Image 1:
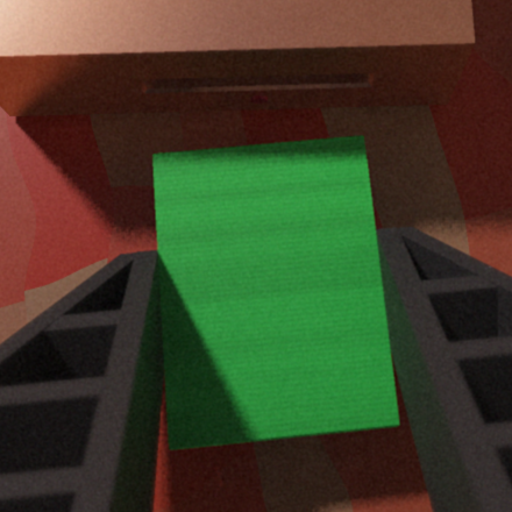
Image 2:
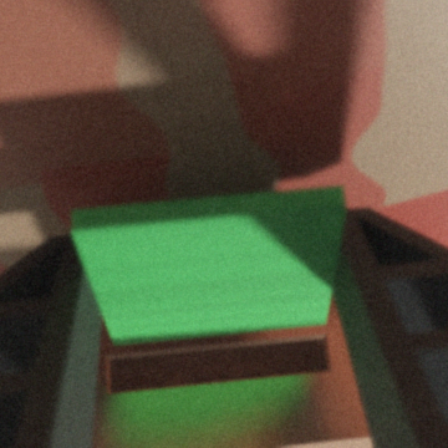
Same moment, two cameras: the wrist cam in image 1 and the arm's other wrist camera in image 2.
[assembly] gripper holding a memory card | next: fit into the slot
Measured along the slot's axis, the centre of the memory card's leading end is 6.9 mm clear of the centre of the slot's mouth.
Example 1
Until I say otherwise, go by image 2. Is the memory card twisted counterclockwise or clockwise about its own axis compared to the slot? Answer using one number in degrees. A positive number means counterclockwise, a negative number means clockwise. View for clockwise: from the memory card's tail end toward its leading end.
-1.3
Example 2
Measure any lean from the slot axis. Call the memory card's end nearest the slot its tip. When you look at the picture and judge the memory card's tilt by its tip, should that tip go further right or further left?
The tip should go further left.
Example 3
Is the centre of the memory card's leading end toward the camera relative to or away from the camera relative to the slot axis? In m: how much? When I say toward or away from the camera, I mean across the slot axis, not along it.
0.0021 m away
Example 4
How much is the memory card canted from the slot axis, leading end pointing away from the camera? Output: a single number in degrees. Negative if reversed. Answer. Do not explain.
1.3
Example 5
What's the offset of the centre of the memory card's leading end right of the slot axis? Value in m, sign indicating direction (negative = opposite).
-0.0005
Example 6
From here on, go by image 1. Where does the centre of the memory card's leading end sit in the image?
[258, 146]
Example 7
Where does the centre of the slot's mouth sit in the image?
[257, 83]
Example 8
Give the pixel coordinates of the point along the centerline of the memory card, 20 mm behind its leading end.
[274, 322]
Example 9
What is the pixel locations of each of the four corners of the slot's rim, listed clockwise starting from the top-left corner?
[141, 80], [370, 74], [368, 86], [147, 92]
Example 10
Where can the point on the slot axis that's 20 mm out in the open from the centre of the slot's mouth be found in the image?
[259, 257]
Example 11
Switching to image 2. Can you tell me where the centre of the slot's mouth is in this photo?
[219, 363]
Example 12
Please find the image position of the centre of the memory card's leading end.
[219, 326]
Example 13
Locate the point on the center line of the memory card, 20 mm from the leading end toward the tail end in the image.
[213, 259]
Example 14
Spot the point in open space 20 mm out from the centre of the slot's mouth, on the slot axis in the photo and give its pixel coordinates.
[227, 302]
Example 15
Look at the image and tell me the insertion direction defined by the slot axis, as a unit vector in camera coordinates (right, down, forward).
[-0.06, 0.52, 0.85]
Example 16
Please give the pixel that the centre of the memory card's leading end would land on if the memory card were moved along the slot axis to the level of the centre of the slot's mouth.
[217, 346]
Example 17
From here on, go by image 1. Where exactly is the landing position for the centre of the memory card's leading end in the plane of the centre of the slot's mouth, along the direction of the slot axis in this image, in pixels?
[258, 89]
